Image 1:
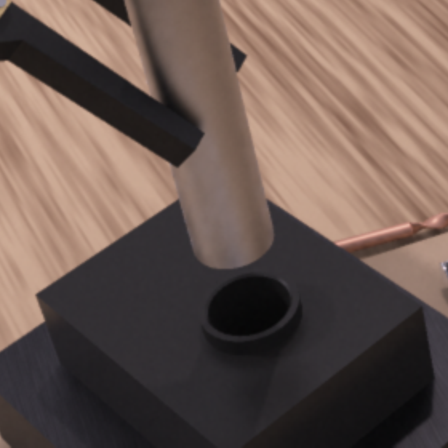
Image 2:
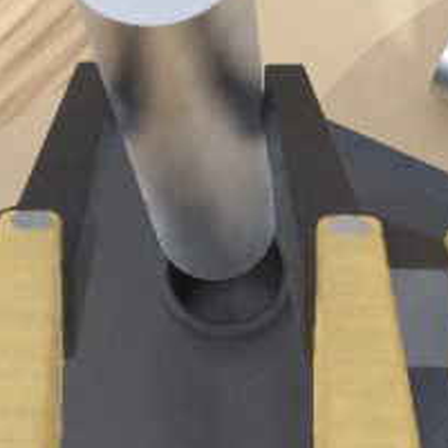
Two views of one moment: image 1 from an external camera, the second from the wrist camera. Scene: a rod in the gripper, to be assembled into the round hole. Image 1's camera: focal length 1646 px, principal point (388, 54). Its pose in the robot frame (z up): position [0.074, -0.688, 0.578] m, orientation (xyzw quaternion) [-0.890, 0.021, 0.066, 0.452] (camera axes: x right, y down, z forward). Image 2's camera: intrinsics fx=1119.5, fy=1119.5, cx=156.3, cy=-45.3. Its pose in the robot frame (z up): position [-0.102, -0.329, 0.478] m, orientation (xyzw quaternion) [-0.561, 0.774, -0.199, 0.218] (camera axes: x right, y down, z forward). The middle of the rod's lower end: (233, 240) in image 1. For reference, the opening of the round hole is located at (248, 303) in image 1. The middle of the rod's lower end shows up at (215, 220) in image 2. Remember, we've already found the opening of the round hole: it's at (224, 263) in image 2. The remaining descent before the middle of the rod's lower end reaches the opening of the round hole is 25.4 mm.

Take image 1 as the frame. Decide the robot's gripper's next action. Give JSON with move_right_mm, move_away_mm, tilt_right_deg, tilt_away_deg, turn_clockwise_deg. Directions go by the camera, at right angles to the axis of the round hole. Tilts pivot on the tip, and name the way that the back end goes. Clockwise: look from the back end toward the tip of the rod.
{"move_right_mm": -0.4, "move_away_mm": -0.1, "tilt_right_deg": 0, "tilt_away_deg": 0, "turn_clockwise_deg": 0}
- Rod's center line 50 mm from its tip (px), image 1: (198, 103)
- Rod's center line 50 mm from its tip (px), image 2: (191, 110)
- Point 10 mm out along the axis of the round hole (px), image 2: (221, 248)
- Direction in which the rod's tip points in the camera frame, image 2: [0.12, 0.55, 0.82]
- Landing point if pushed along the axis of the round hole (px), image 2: (223, 262)
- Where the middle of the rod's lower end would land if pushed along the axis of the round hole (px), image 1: (249, 303)
